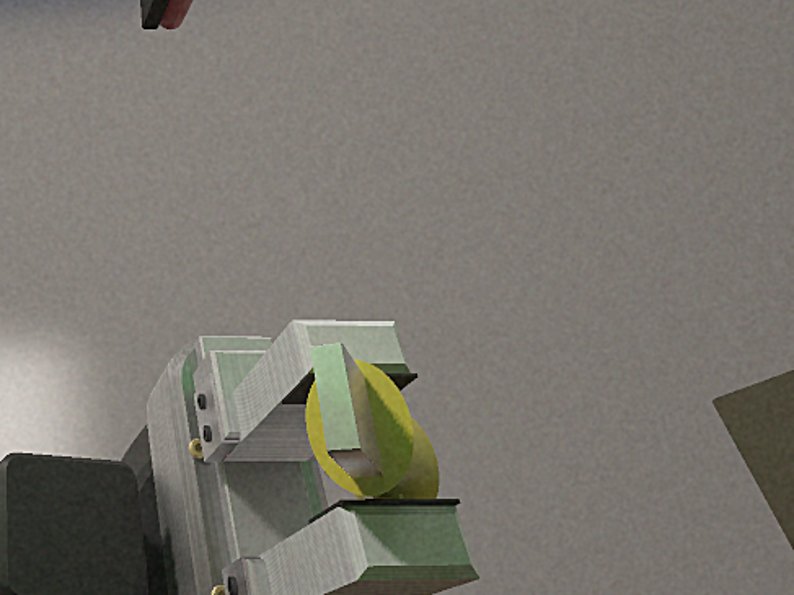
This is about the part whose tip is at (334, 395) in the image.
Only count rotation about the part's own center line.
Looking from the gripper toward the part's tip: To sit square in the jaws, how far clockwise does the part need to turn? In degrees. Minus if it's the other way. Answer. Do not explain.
5
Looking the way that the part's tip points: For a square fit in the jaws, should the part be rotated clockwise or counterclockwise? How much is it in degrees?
Clockwise, 5 deg
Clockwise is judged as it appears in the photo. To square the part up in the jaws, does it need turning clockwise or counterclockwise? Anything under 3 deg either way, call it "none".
Counterclockwise
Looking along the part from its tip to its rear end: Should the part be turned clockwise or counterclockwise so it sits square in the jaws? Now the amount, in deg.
Counterclockwise, 5 deg
